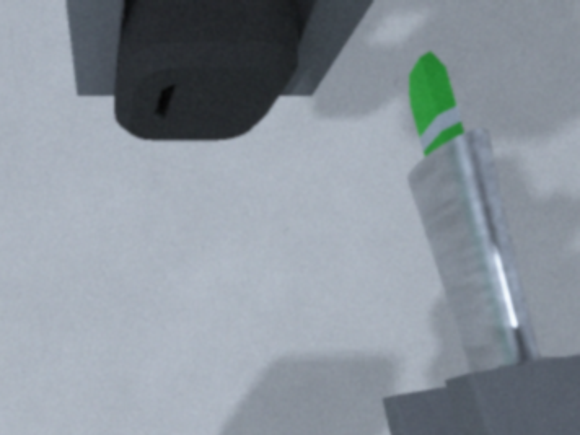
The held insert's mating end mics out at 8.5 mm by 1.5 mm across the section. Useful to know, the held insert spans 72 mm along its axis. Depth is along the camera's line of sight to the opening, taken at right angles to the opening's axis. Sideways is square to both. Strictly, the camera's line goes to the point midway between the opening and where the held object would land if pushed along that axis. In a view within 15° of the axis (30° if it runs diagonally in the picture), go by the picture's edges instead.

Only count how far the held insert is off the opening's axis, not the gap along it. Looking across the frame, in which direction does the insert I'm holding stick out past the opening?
To the right.
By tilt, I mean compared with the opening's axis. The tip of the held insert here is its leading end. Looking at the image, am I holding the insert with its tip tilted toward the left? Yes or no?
Yes
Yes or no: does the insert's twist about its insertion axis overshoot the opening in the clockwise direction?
No
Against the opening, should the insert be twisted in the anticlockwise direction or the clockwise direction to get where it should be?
clockwise
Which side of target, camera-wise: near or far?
Near.
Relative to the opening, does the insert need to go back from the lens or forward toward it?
Back from the lens, 7.1 mm.
